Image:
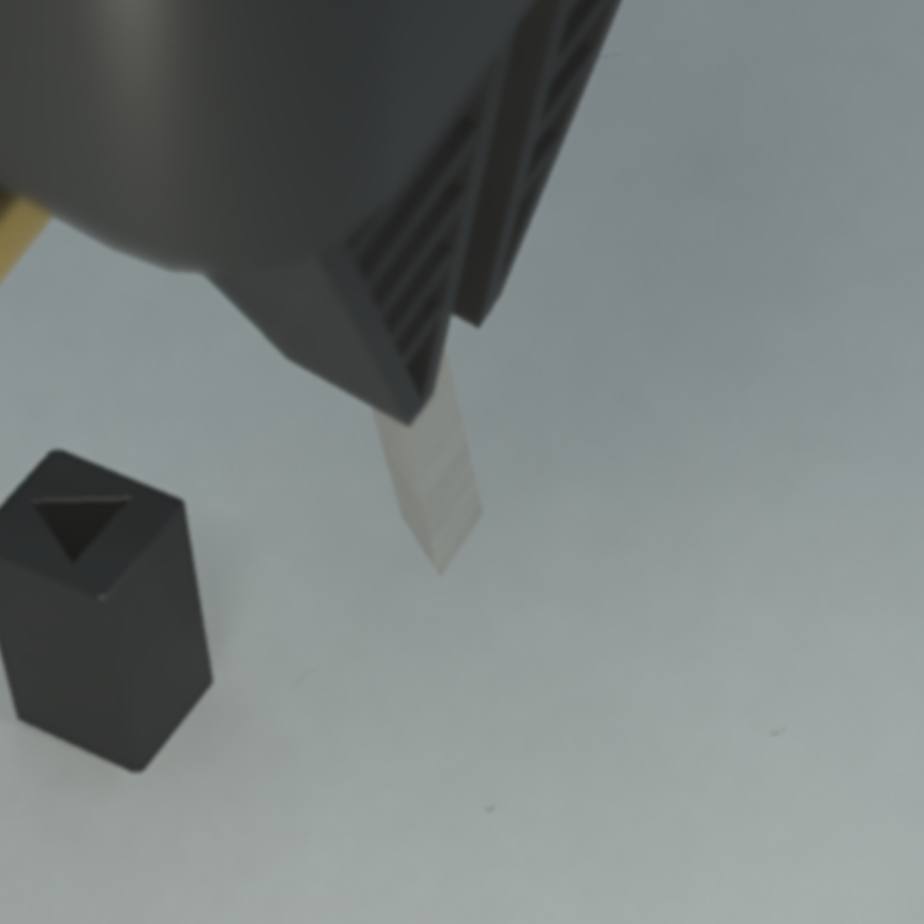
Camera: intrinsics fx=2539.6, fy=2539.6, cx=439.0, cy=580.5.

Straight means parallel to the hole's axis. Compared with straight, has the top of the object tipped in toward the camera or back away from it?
It has tipped 10.2 degrees in toward the camera.

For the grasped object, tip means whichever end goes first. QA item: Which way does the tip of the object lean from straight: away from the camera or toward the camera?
The tip leans 10.2° away from the camera.

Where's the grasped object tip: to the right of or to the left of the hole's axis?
Right

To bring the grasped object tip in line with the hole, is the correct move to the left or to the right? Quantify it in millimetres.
40.4 mm left

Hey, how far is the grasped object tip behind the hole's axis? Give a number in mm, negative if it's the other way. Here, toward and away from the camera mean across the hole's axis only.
-18.5

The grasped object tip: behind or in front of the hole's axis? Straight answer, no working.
In front

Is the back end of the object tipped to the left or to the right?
left

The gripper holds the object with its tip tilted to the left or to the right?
The tip is tilted to the right.

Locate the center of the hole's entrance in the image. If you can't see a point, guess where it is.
(77, 519)

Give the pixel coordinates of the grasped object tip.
(442, 535)

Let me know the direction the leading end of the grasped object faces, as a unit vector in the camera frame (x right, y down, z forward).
[0.13, 0.49, 0.86]

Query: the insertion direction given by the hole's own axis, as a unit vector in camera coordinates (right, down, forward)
[0.03, 0.65, 0.76]

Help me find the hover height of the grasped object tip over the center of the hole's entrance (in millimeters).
9.8

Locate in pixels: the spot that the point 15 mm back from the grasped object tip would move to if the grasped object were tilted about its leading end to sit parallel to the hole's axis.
(437, 440)

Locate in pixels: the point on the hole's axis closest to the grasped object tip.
(65, 462)

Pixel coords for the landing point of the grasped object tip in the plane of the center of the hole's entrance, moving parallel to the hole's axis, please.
(444, 593)
